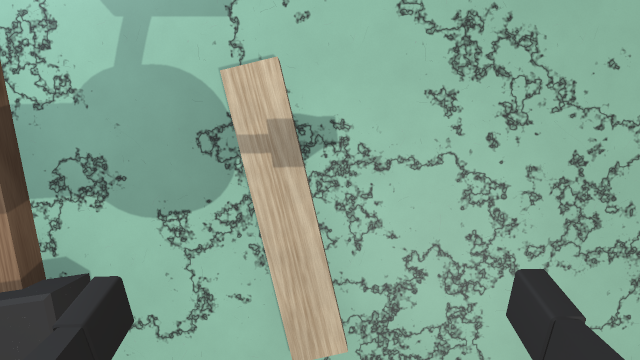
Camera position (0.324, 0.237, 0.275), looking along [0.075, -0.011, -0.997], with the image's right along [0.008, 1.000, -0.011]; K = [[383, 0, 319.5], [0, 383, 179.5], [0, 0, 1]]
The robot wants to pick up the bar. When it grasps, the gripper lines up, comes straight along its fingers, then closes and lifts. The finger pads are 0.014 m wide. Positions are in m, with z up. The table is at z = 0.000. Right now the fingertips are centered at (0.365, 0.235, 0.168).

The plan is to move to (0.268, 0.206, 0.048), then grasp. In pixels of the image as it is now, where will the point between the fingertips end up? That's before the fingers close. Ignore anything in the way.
(270, 55)

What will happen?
The fingers miss it, and close on air.
